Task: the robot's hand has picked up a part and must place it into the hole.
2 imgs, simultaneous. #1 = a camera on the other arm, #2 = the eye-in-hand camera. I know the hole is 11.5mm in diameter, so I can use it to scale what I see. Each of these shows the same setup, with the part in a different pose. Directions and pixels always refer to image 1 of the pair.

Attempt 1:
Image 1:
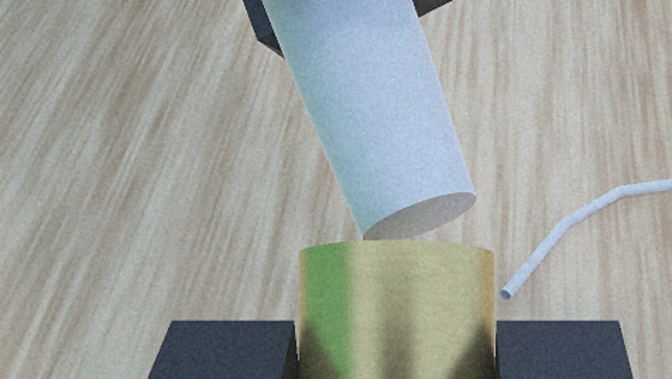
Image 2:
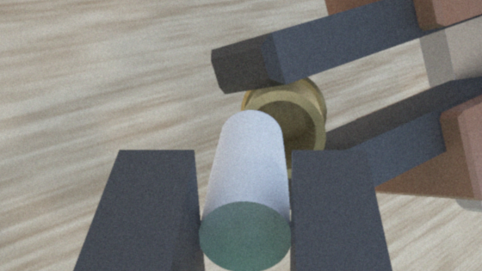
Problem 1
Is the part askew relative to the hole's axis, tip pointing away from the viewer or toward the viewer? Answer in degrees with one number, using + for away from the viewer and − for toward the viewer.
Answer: -5

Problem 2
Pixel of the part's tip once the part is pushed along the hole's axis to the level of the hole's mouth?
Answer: [419, 263]

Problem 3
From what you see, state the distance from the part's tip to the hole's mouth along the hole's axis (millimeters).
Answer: 3.5

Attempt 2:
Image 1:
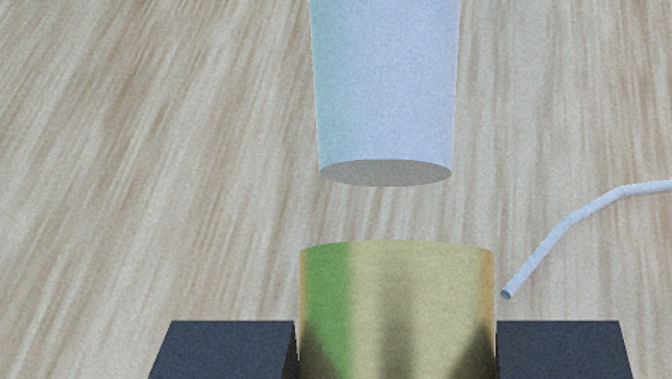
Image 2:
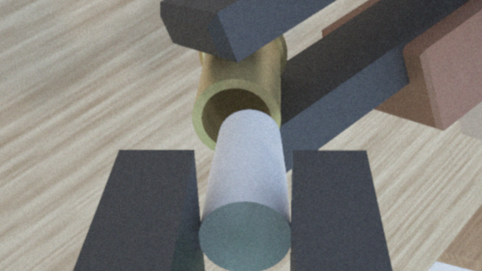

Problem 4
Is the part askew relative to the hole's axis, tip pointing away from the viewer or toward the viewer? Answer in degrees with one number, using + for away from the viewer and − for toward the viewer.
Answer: +1

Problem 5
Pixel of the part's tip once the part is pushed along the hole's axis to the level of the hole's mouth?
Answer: [385, 250]

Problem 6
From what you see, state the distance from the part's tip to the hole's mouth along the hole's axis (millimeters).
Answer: 5.7

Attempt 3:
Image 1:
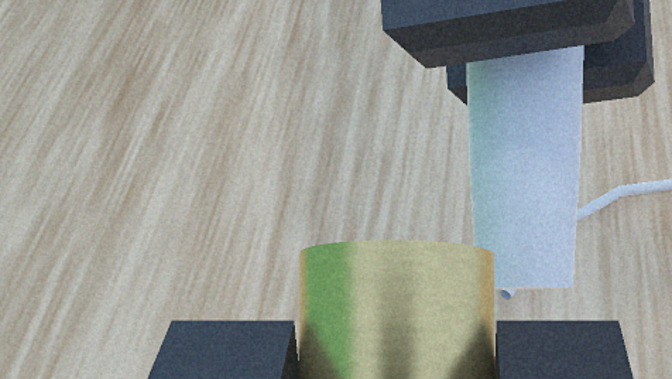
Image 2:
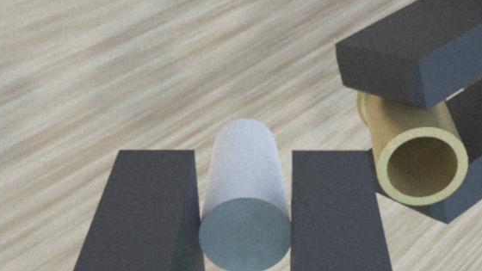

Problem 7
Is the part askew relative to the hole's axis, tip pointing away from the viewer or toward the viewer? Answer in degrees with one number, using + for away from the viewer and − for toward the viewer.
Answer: +5

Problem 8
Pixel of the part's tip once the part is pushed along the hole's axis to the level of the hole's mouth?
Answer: [524, 293]

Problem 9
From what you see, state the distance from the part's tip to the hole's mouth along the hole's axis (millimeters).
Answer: 0.6

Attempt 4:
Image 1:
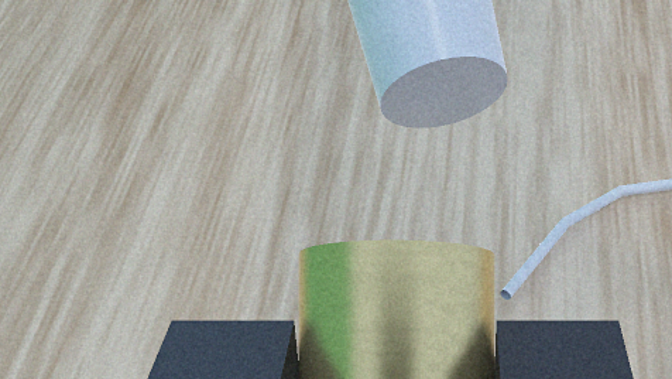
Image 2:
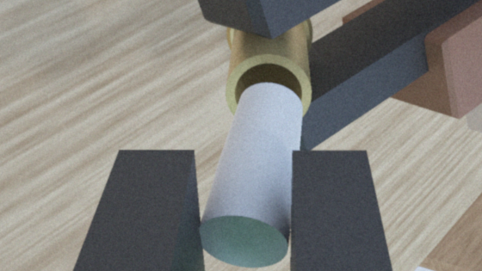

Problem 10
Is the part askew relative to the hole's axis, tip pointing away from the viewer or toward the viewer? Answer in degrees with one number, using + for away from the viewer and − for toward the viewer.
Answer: -13

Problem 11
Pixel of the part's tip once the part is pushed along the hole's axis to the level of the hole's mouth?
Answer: [444, 252]

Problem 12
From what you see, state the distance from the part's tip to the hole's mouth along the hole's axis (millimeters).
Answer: 11.7

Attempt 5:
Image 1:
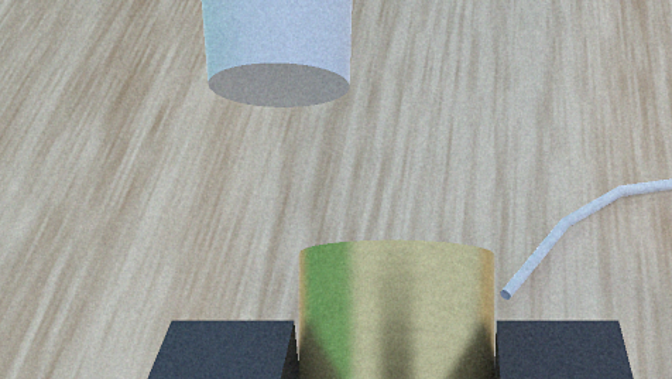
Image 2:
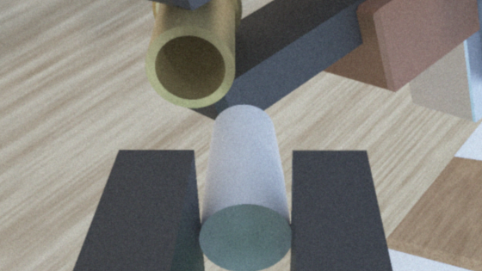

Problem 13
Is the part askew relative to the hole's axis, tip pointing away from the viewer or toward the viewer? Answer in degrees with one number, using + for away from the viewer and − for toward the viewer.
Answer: -1

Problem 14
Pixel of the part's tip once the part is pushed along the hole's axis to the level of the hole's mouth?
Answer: [278, 241]

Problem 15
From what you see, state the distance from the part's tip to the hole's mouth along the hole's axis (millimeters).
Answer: 10.8
